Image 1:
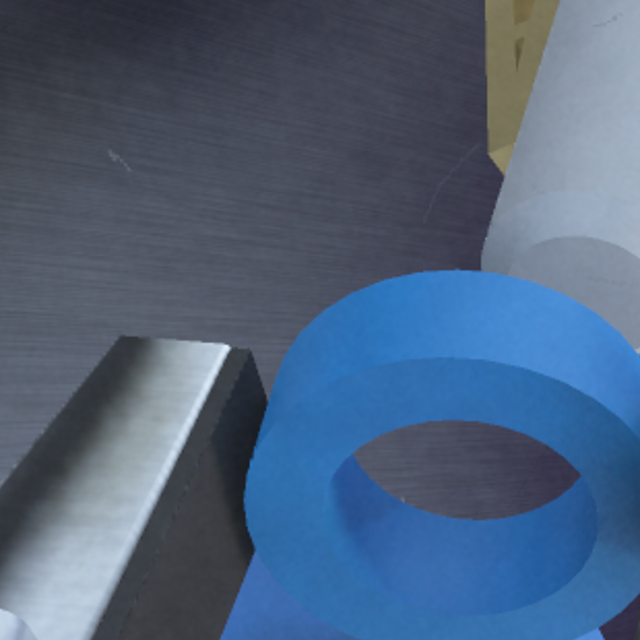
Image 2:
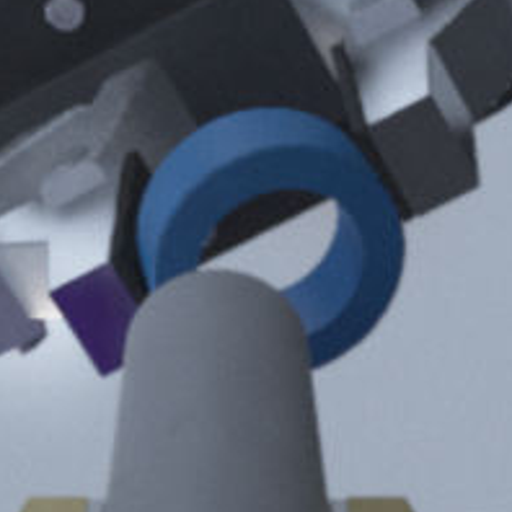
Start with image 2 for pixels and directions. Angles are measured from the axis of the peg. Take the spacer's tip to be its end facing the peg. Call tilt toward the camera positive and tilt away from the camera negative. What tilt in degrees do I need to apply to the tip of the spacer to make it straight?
+3°
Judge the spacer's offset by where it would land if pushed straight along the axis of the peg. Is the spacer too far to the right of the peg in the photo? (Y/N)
Y
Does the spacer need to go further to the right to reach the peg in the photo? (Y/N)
N
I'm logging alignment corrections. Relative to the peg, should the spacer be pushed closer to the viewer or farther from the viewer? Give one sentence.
It should be pushed farther from the viewer.
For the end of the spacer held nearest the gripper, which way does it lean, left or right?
left
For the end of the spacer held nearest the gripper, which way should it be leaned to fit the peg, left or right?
right
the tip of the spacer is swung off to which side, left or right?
right
